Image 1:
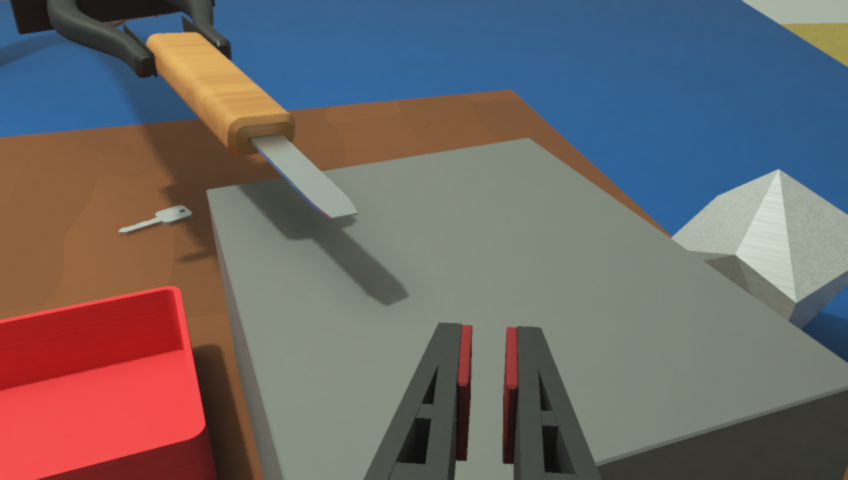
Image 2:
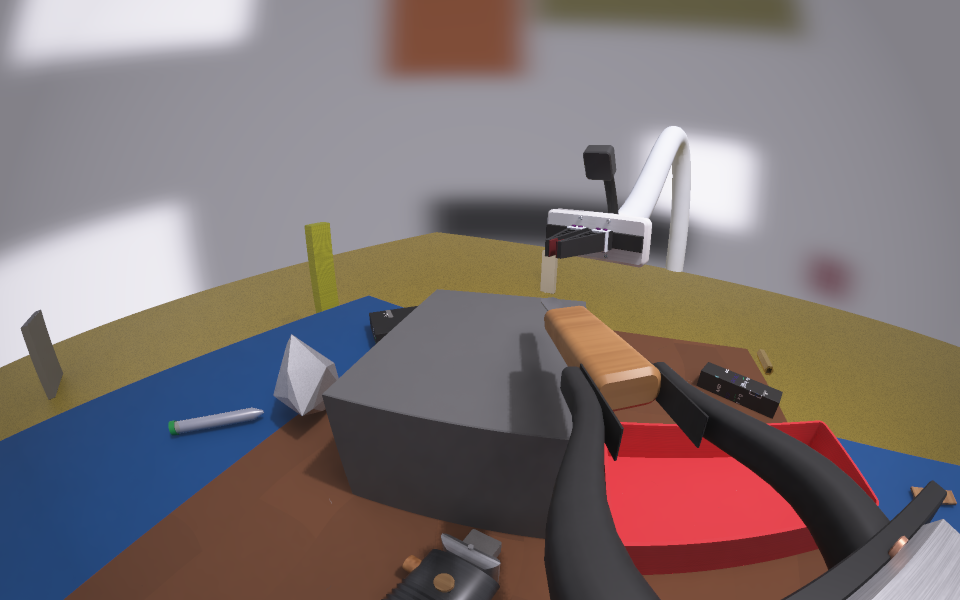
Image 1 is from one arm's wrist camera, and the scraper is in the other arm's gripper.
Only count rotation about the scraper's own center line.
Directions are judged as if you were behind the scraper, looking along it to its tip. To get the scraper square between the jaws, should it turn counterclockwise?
No
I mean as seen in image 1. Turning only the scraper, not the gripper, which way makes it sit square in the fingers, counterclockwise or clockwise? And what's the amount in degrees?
Counterclockwise, 7°
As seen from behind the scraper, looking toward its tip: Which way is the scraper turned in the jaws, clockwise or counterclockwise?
Counterclockwise
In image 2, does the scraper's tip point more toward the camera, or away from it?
Away
